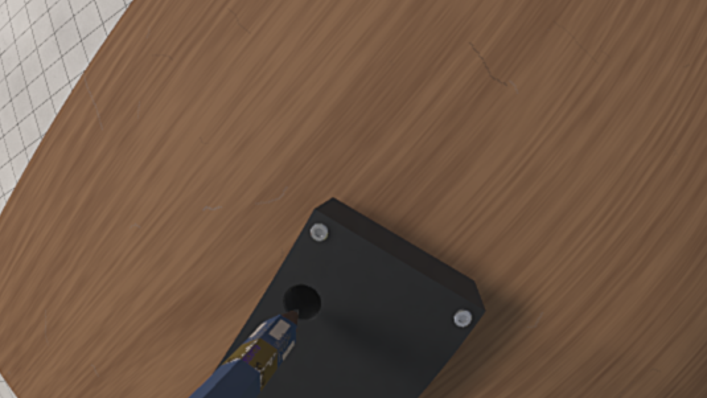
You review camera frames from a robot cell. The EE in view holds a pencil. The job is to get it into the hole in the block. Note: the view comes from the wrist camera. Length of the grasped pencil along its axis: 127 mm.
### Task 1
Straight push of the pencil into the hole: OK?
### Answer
Yes. It's lined up and straight, so slide it straight in.
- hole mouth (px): [302, 303]
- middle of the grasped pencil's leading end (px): [296, 310]
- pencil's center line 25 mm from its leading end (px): [271, 342]
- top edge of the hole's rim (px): [303, 285]
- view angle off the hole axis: 25 degrees
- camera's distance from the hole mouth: 15.2 cm
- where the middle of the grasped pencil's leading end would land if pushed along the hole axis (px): [302, 303]
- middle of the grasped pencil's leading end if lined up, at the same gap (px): [296, 310]
